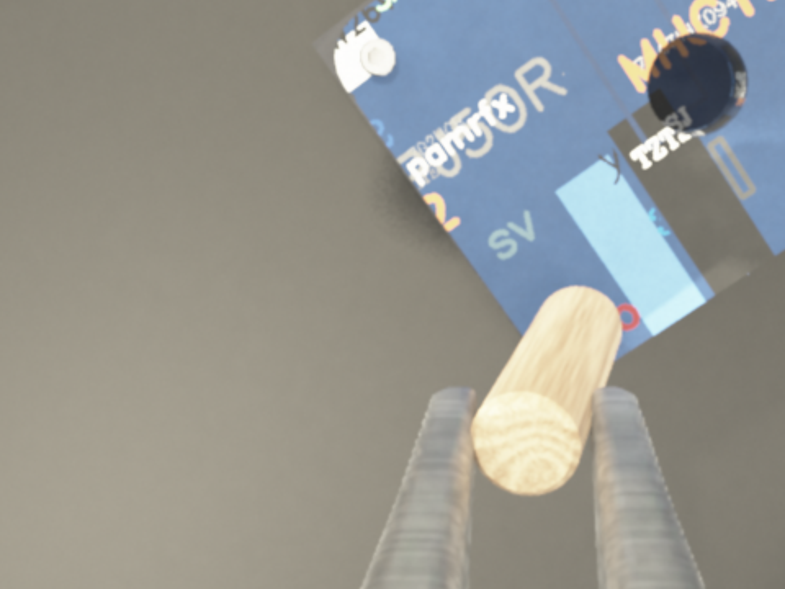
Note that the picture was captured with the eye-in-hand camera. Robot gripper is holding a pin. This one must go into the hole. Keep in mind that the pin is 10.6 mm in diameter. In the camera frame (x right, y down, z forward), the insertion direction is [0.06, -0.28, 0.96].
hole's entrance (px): [697, 84]
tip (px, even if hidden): [579, 326]
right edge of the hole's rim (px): [747, 84]
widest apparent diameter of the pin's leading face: 74 px
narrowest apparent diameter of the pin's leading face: 70 px
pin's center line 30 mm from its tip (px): [536, 418]
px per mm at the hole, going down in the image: 8.6
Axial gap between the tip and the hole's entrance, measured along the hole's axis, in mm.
Can't tell exactly when looking along the axis: roughly 0 to 13 mm. A side view would settle it.
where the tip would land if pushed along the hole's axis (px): [580, 316]
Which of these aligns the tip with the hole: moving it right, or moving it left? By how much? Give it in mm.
right, 14 mm
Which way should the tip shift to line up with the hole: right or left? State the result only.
right
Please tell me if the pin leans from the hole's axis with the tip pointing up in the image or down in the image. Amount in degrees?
up, 5°
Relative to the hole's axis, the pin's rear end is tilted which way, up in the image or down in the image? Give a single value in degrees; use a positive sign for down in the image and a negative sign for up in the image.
5
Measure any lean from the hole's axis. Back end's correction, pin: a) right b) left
a
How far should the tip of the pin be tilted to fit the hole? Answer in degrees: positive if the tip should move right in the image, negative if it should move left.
-7°
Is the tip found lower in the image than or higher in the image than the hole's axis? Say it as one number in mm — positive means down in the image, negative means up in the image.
29
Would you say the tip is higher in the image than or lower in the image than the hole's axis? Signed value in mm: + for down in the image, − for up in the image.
29
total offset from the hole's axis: 32 mm
